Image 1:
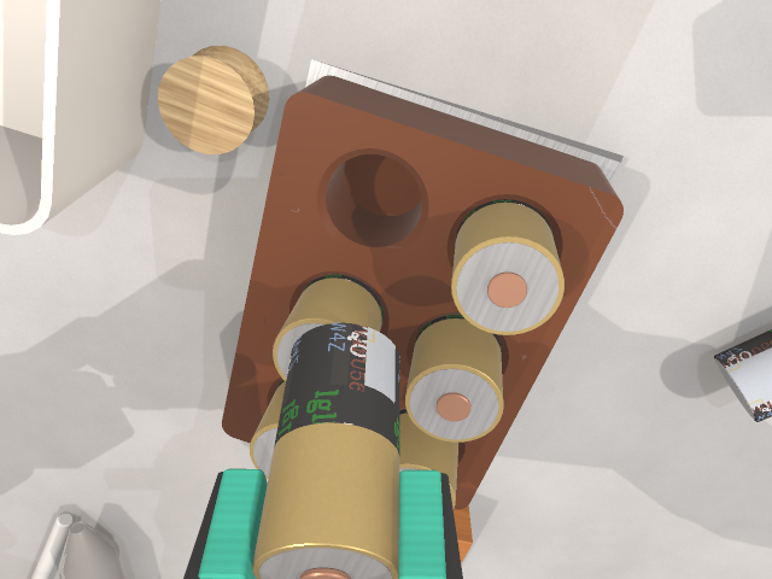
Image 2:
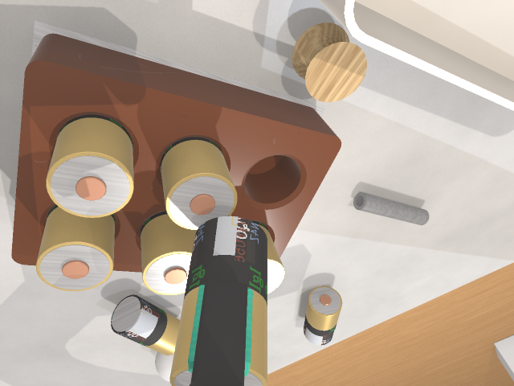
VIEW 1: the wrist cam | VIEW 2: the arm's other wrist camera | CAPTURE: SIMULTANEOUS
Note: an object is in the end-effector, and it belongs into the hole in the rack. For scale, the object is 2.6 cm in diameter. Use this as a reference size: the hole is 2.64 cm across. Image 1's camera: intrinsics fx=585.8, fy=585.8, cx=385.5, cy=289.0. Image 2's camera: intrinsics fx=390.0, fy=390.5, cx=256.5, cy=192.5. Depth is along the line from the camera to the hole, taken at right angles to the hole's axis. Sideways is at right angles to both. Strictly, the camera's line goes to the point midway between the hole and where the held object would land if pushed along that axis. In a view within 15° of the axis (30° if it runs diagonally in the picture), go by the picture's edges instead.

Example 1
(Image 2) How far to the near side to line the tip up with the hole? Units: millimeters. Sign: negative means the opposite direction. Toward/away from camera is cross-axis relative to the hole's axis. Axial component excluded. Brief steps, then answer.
Image 2: tip at (231, 240), hole at (274, 183)
Image 1: tip at (345, 359), hole at (372, 205)
Let g be the gap along the axis, d the offset away from image 2's camera, and s the offset to the right in image 2
s ≈ -24.4 mm
In image 2 it looks 11.3 mm out along the axis: 0.64 g + 0.76 d + 0.08 s = 11.3
In image 1 it looks 35.5 mm out along the axis: 0.37 g - 0.68 d - 0.63 s = 35.5
Solving: g = 33.9 mm, d = -11.1 mm
Answer: -11.1

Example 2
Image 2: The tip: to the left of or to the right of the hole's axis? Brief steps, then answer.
Tip at (231, 240), hole at (274, 183)
Gap along the axis ≈ 33.8 mm
Pushed straight in, it lands at (214, 185)
Its miss has a component of 56.1 px left
Scale that way ≈ 2.3 px/mm
Offset = 56.1 / 2.3 = 24.4 mm
Answer: left

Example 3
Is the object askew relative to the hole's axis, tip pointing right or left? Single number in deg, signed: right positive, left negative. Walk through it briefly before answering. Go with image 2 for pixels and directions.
Tip at (231, 240)
10 mm back along its center line: (229, 262)
If it were straight, that would be at (237, 260)
The difference has a component of 8.5 px left
At about 2.94 px/mm, that's 8.5 / 2.94 = 2.9 mm
Its back end leans asin(2.9 / 10) = 17° that way, so its tip points right
Answer: 17
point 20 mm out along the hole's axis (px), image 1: (358, 233)
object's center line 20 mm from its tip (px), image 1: (339, 431)
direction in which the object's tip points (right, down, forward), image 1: [0.02, -0.68, 0.73]
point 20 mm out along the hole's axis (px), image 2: (288, 211)
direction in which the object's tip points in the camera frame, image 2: [0.02, -0.68, 0.73]
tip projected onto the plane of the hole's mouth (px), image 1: (369, 292)
